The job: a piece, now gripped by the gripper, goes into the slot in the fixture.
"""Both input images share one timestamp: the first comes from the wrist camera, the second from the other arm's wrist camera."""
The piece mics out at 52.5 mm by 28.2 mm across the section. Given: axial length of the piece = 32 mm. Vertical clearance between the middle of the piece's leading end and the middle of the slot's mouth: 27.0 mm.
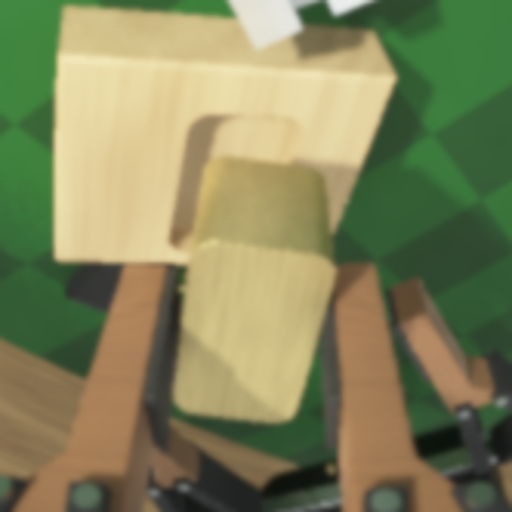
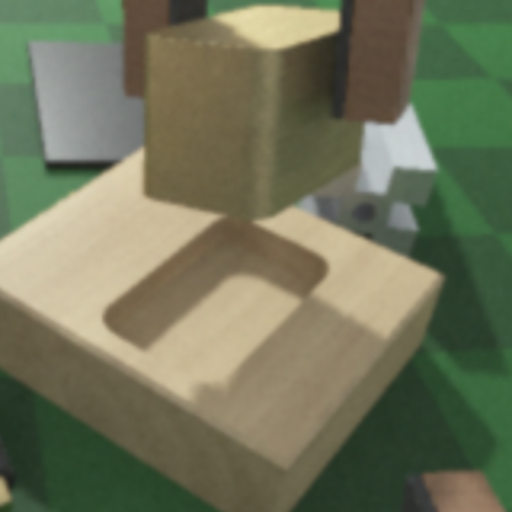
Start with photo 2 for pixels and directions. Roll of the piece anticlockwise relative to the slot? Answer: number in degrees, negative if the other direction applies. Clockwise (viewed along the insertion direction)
+2

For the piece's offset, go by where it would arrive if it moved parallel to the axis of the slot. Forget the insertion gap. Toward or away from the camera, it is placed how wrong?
Too far away from the camera

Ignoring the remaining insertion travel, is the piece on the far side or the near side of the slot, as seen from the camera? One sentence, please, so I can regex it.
It is on the far side.

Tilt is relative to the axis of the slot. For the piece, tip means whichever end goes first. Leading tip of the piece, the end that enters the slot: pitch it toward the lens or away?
Away

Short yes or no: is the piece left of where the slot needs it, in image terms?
No

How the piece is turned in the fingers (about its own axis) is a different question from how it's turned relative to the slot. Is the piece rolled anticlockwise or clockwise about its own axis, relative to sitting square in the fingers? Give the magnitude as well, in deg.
Clockwise, 10 degrees

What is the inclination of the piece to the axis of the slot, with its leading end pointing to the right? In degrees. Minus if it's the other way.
+7

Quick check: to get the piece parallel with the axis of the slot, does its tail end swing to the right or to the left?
Right
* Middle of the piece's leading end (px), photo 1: (252, 250)
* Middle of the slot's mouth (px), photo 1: (232, 190)
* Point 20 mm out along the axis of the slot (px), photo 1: (242, 246)
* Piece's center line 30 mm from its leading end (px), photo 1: (247, 338)
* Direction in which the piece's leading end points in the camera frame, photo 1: [0.01, -0.44, 0.90]
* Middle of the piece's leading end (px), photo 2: (257, 176)
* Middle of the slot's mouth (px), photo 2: (220, 290)
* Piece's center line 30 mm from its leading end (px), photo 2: (266, 32)
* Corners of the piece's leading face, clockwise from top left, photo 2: (132, 196), (253, 140), (368, 159), (262, 224)
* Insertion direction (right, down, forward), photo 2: [-0.07, 0.80, 0.59]
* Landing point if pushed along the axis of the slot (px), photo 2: (237, 276)
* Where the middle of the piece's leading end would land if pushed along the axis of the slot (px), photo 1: (236, 173)
